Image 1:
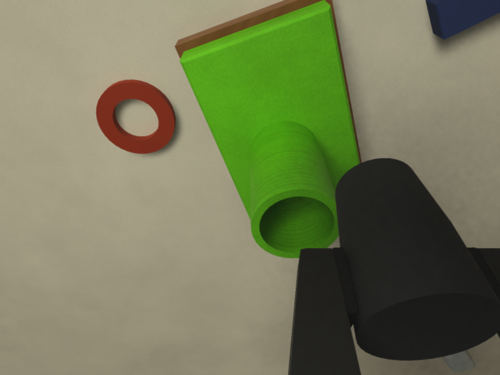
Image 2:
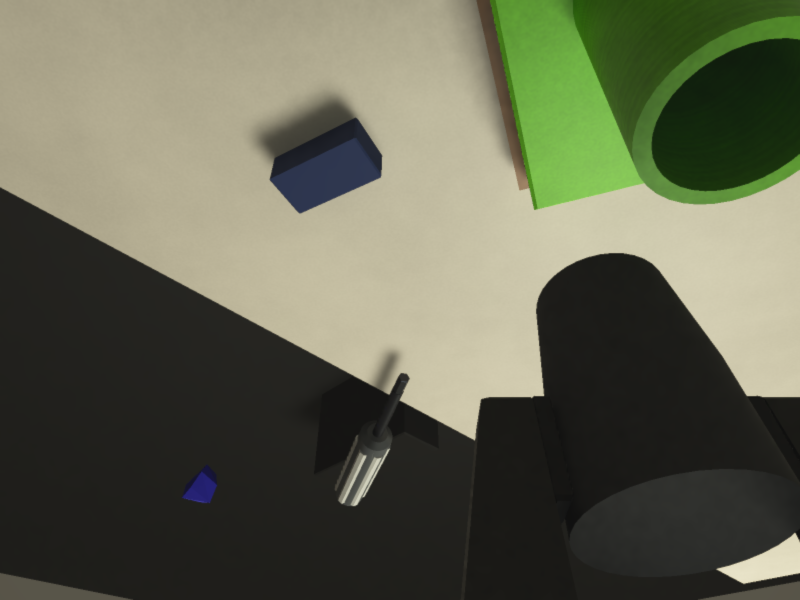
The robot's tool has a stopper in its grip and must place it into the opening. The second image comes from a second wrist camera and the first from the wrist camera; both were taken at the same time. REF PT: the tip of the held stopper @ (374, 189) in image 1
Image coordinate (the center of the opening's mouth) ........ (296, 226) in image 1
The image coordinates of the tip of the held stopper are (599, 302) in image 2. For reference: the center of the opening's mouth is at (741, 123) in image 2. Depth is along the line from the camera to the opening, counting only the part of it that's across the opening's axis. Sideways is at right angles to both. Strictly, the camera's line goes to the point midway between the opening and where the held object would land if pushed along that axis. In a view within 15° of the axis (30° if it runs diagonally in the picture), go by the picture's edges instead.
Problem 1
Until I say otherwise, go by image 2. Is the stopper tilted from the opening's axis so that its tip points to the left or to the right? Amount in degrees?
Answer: Left, 4°
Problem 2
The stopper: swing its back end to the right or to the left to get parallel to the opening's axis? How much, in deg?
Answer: Left, 4°
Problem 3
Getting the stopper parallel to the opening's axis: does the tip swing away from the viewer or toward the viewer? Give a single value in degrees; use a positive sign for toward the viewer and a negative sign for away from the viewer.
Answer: 5
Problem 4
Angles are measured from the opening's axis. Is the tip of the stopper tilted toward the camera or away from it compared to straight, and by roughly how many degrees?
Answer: Away from the camera, 5°
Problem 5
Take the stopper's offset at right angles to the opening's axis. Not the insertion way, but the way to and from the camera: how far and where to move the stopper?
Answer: 11 mm closer to the camera
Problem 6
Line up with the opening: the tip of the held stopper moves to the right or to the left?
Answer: Right
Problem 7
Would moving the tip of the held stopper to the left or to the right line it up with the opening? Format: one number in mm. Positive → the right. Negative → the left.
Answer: 28
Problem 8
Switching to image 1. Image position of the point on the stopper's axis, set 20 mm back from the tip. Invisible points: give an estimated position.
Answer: (397, 250)
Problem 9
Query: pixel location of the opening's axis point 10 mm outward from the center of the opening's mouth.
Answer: (300, 248)
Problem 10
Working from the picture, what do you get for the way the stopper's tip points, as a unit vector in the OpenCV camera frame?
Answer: [0.00, -0.68, 0.73]
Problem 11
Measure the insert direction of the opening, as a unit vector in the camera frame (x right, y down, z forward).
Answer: [-0.01, -0.59, 0.80]
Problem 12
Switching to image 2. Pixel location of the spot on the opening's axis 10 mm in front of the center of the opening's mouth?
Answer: (769, 165)
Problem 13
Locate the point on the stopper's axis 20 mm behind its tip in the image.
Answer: (636, 401)
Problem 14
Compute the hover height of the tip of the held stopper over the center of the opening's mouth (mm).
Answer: 13 mm
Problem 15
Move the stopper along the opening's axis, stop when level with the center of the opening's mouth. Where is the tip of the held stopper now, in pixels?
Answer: (583, 246)
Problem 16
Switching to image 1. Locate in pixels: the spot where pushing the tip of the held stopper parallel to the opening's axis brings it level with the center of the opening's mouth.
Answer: (361, 162)
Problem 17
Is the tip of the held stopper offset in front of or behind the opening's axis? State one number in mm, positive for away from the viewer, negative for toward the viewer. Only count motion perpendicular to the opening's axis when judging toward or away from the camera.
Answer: -17
